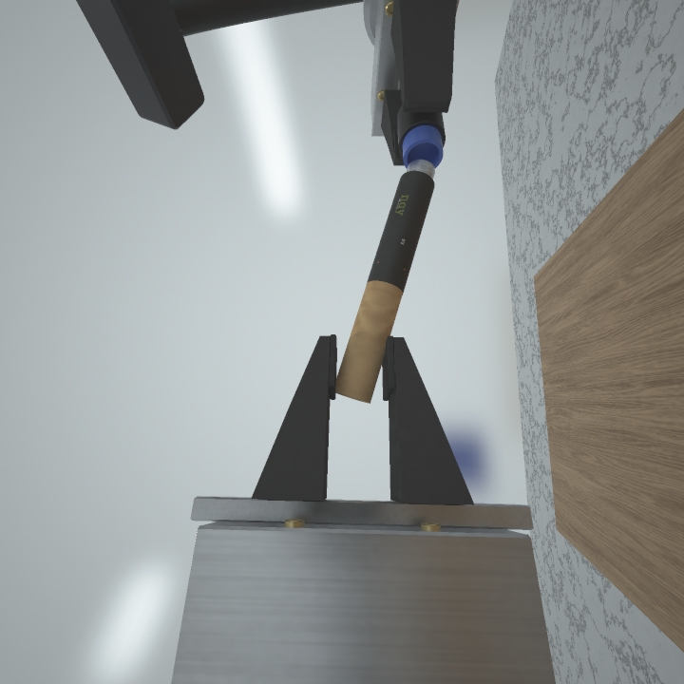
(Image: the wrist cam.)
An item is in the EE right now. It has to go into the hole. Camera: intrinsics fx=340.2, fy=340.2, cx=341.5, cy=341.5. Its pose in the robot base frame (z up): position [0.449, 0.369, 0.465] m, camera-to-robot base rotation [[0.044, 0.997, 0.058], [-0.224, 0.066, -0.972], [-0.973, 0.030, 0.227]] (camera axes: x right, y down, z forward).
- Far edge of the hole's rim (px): (424, 170)

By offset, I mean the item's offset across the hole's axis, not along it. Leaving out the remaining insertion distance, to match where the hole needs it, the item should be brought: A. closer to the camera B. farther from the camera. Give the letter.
A

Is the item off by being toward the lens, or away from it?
Away from the lens, 1.6 mm.
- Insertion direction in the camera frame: [0.02, -0.92, 0.40]

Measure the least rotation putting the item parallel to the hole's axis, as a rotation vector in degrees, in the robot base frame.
[-8, 17, 7]

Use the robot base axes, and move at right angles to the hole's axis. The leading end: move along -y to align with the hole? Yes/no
No
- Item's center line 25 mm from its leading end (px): (404, 225)
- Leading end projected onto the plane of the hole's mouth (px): (420, 161)

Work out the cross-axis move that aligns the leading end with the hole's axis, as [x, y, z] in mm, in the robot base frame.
[-0.8, 1.5, -0.9]
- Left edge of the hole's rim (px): (407, 161)
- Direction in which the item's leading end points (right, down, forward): [0.30, -0.93, 0.20]

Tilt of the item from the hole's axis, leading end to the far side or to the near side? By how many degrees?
Near side, 6.1°

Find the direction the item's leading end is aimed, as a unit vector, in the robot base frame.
[-0.91, -0.32, -0.28]

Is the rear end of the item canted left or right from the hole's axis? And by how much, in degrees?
Left, 18.8°
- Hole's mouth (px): (423, 157)
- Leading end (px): (421, 169)
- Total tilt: 19.8°
